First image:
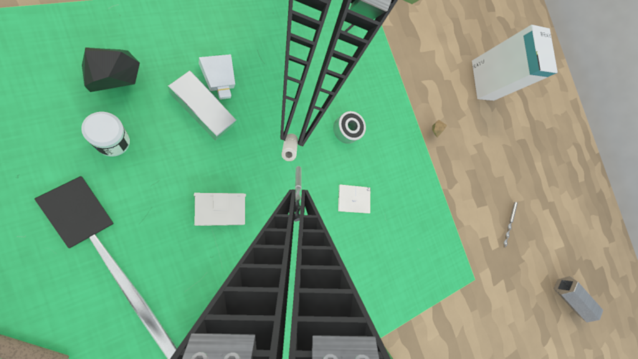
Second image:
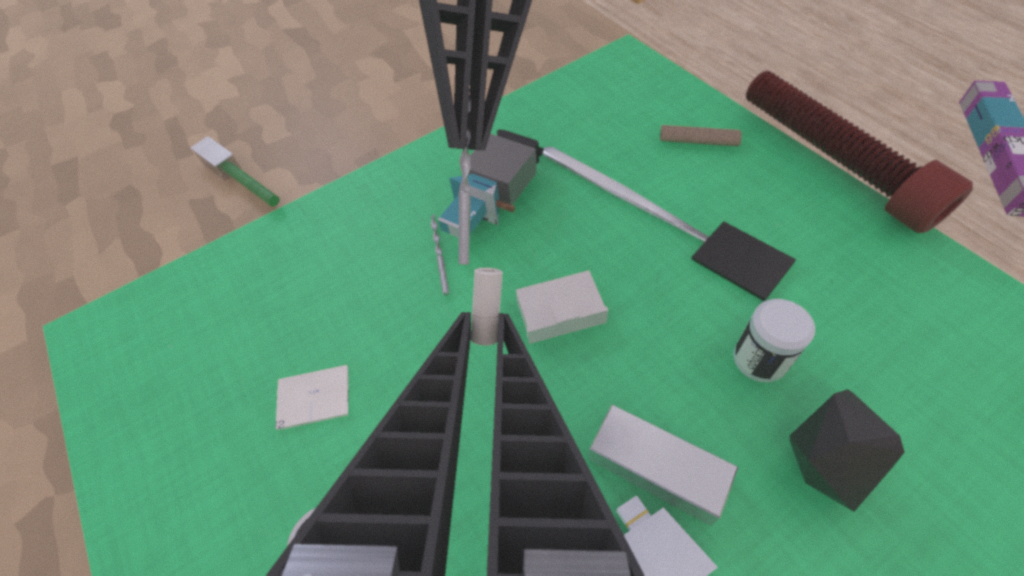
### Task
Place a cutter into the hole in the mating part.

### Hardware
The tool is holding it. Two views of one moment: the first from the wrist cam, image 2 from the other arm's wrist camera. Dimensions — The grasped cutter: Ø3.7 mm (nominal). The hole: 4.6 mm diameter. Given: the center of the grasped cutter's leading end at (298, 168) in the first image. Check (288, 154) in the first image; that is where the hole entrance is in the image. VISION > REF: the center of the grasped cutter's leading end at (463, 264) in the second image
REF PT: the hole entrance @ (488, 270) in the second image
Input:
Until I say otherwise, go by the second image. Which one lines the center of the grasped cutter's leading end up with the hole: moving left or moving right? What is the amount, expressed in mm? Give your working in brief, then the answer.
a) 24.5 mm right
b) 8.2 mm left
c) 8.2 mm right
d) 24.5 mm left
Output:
Leading end at (463, 264), hole at (488, 270)
Gap along the axis ≈ 0.2 mm
Pushed straight in, it lands at (463, 264)
Its miss has a component of 25.1 px left
Scale that way ≈ 3.07 px/mm
Offset = 25.1 / 3.07 = 8.2 mm
Answer: c
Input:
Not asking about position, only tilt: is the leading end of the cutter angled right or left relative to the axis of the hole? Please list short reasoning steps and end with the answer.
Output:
Leading end at (463, 264)
30 mm back along its center line: (465, 171)
If it were straight, that would be at (468, 172)
The difference has a component of 3.3 px left
At about 3.14 px/mm, that's 3.3 / 3.14 = 1.1 mm
Its back end leans asin(1.1 / 30) = 2° that way, so its leading end points right
Answer: right
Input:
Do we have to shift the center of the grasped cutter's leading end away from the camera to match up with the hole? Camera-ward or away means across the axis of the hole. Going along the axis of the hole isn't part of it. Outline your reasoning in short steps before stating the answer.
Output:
The second image: leading end at (463, 264), hole at (488, 270)
The first image: leading end at (298, 168), hole at (288, 154)
Let g be the gap along the axis, d the offset away from the second image's camera, and s the offset to the right in the second image
s ≈ -8.2 mm
In the second image it looks 1.6 mm out along the axis: 0.98 g + 0.2 d = 1.6
In the first image it looks 7.3 mm out along the axis: 0.44 g + 0.89 d - 0.11 s = 7.3
Solving: g = 0.2 mm, d = 7.1 mm
Answer: no
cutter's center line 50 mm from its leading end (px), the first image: (297, 215)
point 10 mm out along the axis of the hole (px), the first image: (287, 162)
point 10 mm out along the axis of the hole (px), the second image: (490, 239)
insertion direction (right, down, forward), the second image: [-0.07, 0.97, 0.23]
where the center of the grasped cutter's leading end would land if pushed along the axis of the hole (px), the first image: (298, 168)
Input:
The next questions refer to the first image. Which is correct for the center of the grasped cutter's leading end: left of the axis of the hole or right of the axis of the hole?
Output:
right
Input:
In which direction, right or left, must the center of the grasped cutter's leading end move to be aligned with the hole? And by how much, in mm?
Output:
left, 7.0 mm
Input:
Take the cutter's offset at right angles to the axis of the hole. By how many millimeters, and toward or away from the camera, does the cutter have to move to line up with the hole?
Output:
8.2 mm toward the camera.
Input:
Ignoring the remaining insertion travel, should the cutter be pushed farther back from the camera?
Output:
No.
